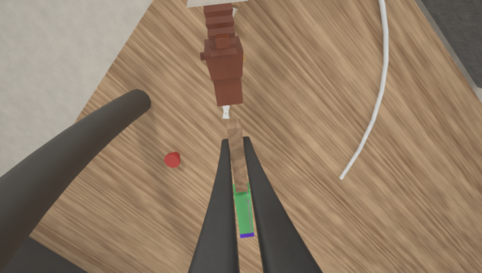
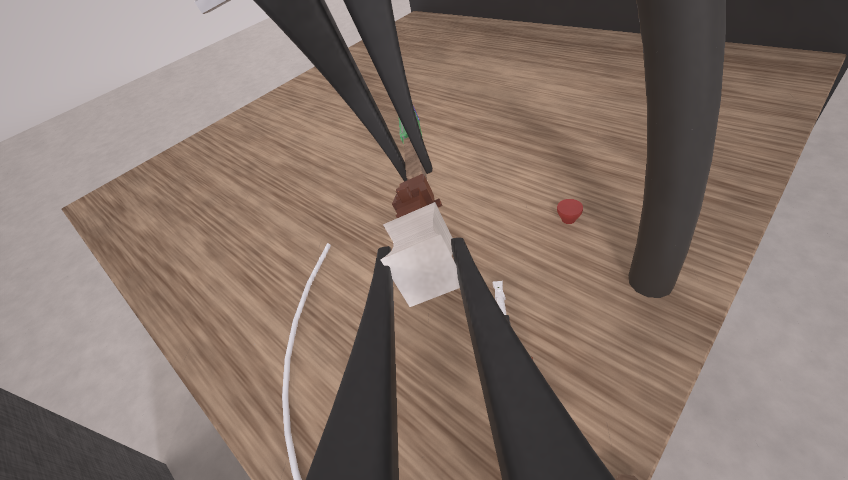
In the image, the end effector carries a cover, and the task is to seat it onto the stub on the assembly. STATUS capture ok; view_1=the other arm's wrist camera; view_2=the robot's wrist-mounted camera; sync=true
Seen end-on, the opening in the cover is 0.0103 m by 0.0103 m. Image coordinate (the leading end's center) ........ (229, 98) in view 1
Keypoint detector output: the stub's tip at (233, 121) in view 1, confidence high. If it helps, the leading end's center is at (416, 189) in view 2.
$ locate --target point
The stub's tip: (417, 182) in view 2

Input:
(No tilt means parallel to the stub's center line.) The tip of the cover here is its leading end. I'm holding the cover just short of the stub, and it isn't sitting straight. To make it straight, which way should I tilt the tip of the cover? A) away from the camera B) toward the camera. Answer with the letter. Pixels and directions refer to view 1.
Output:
B

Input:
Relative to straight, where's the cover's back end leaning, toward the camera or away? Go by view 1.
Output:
It's leaning toward the camera.

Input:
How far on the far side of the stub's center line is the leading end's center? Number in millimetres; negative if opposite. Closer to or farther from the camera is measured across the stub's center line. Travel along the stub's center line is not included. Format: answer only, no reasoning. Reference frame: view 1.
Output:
-5.2

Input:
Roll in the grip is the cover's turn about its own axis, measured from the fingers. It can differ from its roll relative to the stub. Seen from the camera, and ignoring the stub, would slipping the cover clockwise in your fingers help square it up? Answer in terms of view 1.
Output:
Yes
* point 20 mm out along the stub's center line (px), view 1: (230, 92)
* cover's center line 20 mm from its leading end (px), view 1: (225, 64)
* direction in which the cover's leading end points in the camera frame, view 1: [0.08, 0.75, 0.66]
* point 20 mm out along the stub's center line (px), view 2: (419, 198)
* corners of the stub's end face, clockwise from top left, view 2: (411, 180), (419, 176), (423, 184), (415, 188)
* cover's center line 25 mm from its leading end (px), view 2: (418, 211)
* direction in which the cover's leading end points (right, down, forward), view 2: [-0.05, -0.51, 0.86]
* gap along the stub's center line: 19.1 mm
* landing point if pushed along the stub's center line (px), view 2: (414, 174)
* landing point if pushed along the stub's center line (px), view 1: (232, 126)
